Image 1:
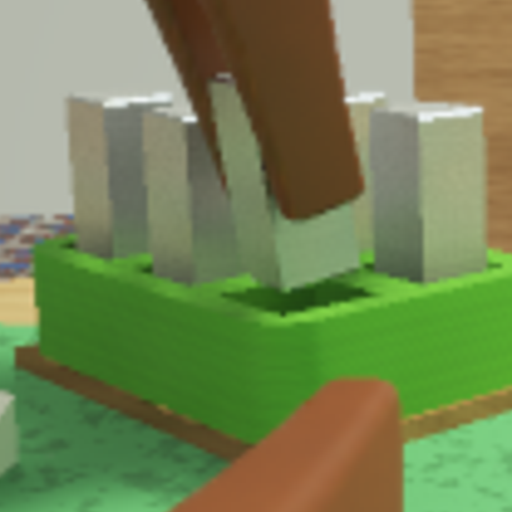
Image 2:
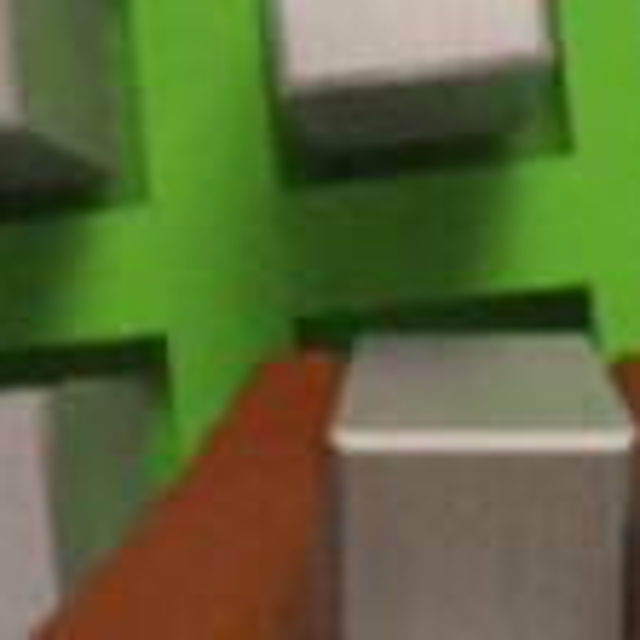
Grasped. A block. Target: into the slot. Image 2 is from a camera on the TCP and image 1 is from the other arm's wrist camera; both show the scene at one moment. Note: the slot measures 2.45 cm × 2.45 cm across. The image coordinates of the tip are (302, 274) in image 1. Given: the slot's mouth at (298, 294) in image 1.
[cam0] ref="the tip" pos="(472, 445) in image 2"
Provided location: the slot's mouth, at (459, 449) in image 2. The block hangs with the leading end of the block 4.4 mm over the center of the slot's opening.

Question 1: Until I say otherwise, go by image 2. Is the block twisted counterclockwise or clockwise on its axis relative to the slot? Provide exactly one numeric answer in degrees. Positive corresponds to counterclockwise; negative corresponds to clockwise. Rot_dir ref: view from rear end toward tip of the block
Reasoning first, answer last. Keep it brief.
Across its tip, its midline runs from (371, 445) to (574, 444)
Matched to the slot, that would run from (372, 456) to (573, 433)
So it's rolled about 7° clockwise
Answer: -7

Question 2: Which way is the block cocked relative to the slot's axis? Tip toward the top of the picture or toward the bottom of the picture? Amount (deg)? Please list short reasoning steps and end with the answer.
Tip at (472, 445)
30 mm back along its center line: (479, 532)
If it were straight, that would be at (481, 472)
The difference has a component of 60.1 px toward the bottom of the picture
At about 15.51 px/mm, that's 60.1 / 15.51 = 3.9 mm
Its rear end leans asin(3.9 / 30) = 7° that way, so its tip points toward the top of the picture
Answer: up, 7 degrees
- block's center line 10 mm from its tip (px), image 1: (294, 229)
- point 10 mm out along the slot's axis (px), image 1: (296, 248)
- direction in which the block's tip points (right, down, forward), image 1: [0.11, 0.95, 0.29]
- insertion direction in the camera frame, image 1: [0.00, 0.98, 0.22]
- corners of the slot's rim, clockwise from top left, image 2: (291, 317), (591, 281), (626, 579), (327, 615)
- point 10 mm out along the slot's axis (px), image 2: (461, 457)
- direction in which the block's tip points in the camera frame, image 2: [0.00, -0.05, 1.00]
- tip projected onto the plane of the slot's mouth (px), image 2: (471, 442)
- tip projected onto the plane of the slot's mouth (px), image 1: (303, 295)
